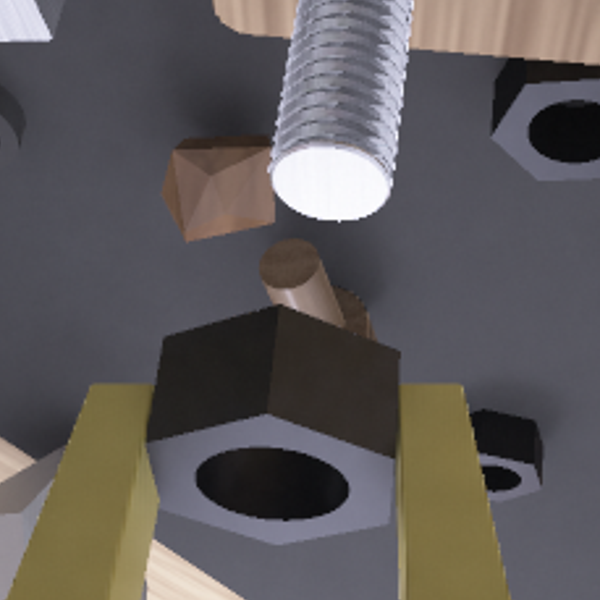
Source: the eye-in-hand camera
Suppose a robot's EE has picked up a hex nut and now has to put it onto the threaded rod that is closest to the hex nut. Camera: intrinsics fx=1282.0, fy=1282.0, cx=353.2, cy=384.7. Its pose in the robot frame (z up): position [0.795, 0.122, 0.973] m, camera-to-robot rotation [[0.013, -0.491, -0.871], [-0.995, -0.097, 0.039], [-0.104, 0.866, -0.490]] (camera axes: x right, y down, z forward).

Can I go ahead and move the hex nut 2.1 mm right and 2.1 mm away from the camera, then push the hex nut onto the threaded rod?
No. Swing the hex nut's back end 3° away from the camera, pivoting on its leading end. Then make that move, and push it straight on.
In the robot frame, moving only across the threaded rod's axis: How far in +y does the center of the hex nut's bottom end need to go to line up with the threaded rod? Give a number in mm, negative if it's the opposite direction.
-1.8
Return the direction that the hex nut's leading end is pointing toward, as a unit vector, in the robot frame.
[-0.05, 0.04, -1.00]
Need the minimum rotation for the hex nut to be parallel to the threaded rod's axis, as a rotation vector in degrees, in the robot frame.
[-2, -3, 0]
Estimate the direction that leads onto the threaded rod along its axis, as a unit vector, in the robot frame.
[0.00, 0.00, -1.00]
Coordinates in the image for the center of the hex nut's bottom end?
[284, 379]
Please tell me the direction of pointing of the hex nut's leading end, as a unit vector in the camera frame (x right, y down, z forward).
[0.06, -0.84, 0.54]
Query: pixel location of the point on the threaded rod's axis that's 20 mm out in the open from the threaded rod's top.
[310, 319]
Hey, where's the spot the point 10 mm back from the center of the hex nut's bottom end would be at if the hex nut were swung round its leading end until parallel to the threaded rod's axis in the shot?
[272, 458]
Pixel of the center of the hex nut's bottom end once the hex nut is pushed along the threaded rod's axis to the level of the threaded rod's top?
[315, 172]
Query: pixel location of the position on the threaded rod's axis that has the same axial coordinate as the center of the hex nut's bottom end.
[300, 390]
